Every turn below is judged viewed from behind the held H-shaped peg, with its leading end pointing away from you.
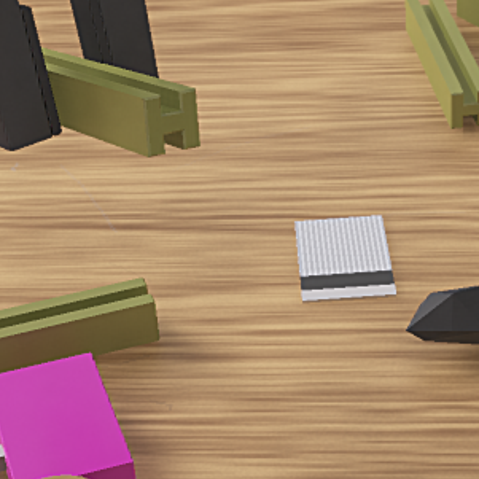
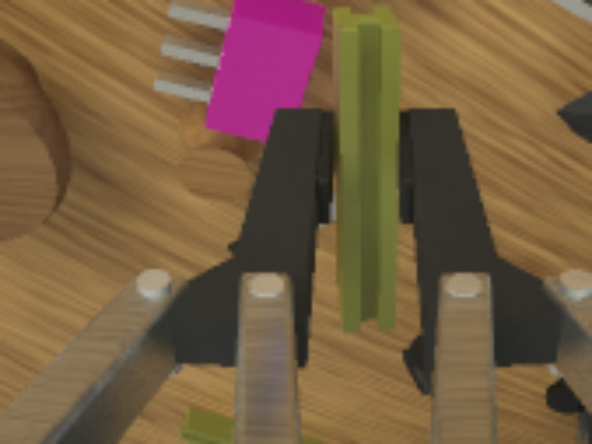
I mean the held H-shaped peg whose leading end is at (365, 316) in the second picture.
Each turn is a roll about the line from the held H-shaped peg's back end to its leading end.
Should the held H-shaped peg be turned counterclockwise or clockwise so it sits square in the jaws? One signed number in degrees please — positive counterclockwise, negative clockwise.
-7.9
